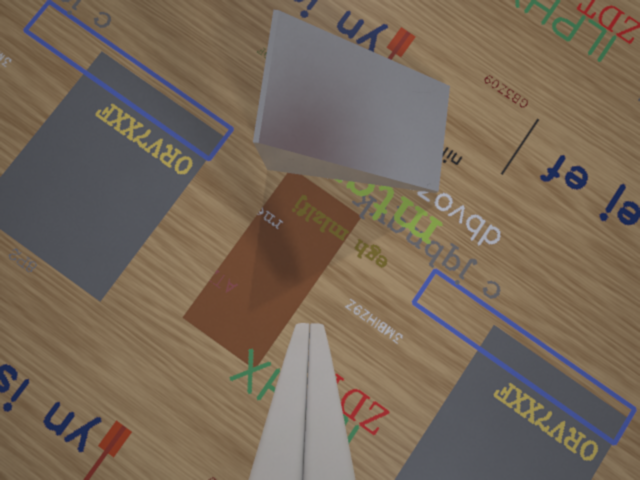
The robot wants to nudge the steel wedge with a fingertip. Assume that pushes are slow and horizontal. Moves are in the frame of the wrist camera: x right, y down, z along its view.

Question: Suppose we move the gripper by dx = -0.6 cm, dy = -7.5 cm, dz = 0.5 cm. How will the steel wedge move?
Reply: It slides, and turns clockwise by about 10° (seen from above).
